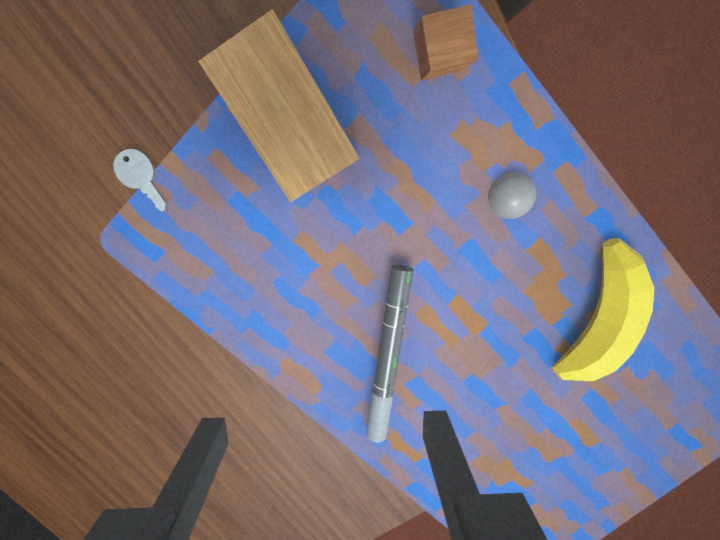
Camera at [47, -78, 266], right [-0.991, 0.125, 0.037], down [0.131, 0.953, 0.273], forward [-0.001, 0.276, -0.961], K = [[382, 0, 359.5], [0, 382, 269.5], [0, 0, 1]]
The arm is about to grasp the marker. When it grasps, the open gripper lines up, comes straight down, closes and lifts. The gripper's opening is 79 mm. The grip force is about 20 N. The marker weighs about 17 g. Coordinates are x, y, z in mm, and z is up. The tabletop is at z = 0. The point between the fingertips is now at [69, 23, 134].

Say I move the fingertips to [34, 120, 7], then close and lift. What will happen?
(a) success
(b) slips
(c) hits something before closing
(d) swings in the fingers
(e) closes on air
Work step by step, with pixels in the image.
Open fingertips: [346, 417] and [445, 414]
Their height above the table: 7 mm
Way in: clear.
The fingers overlap it by 9 mm from their tips.
Width at the pads: 15 mm
Once gripped, the pads press on it head-on.
Weight: about 17 g
Center of mass: [388, 357], 53 mm horizontally from the middle of where it's gripped
The pads can hold that.
Answer: a

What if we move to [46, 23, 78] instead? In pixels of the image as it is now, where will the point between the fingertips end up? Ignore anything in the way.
[372, 352]

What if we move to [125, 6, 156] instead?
[150, 450]
